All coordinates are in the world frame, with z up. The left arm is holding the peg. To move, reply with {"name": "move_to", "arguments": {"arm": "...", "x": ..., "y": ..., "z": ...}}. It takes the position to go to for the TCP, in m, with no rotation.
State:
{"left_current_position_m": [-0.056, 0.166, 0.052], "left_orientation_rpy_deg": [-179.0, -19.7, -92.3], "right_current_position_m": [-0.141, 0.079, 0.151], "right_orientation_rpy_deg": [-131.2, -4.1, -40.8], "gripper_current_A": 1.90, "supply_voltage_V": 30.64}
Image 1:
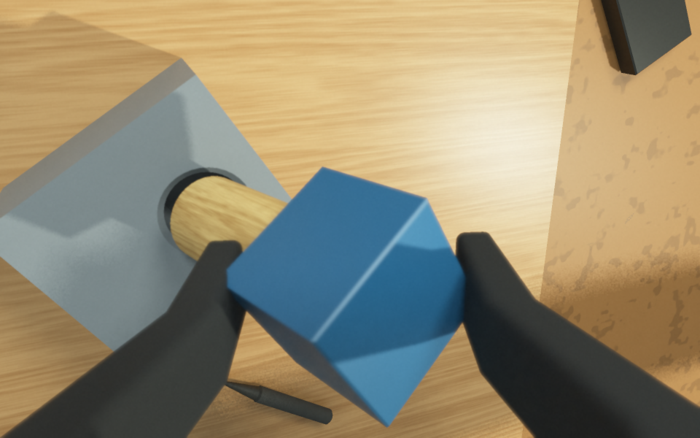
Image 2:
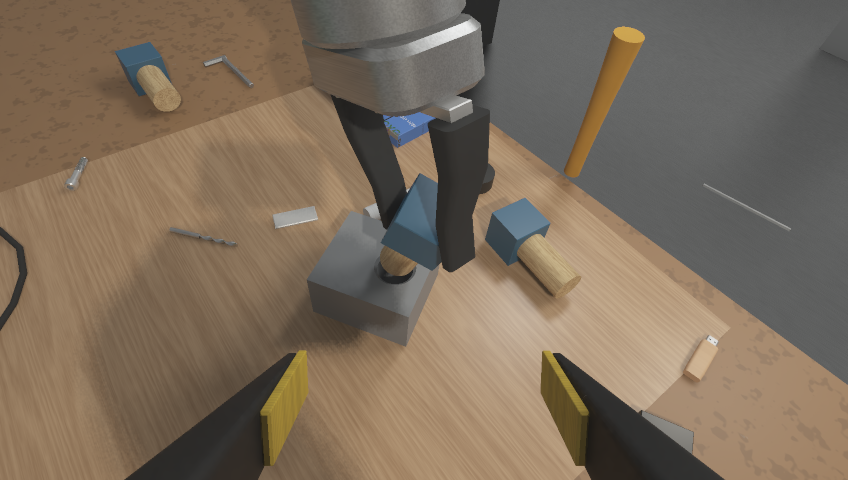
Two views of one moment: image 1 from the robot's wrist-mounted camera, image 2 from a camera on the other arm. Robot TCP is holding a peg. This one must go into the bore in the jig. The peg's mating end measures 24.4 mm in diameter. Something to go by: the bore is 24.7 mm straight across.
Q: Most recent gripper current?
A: 1.90 A
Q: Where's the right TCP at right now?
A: [-0.141, 0.079, 0.151]
